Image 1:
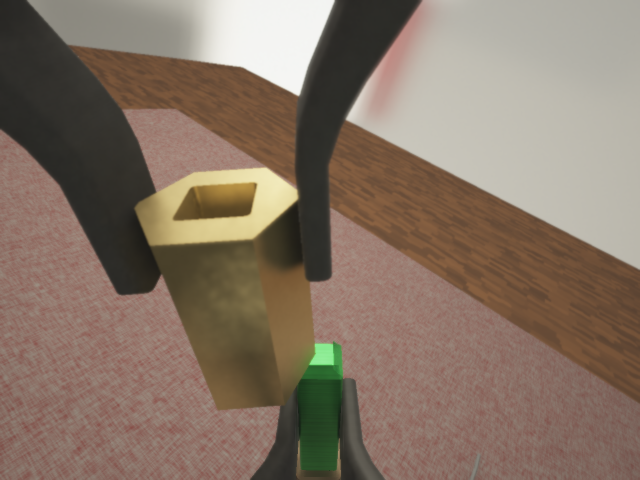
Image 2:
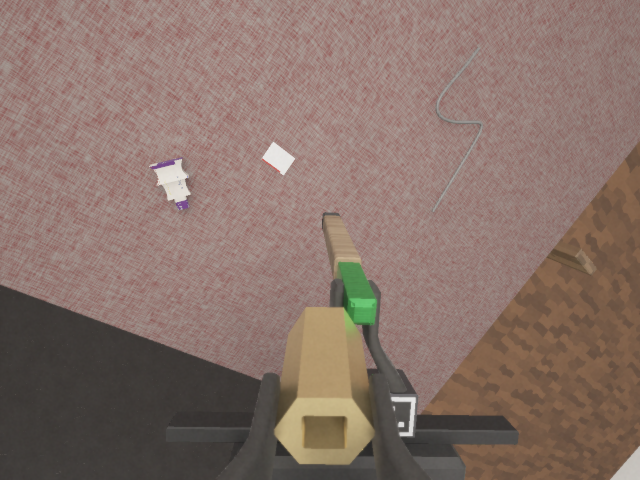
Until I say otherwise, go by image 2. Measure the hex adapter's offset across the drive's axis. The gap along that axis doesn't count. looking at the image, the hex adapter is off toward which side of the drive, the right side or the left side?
the left side
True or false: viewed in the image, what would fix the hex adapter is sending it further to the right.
True
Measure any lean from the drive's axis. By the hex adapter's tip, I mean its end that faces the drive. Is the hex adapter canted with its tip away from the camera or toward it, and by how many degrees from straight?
Tip toward the camera, 4°
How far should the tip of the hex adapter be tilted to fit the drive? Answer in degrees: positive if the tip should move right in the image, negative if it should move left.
-4°
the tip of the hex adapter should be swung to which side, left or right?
left
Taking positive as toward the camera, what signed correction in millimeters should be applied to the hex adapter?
+1.5 mm
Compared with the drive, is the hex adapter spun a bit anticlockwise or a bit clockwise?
anticlockwise
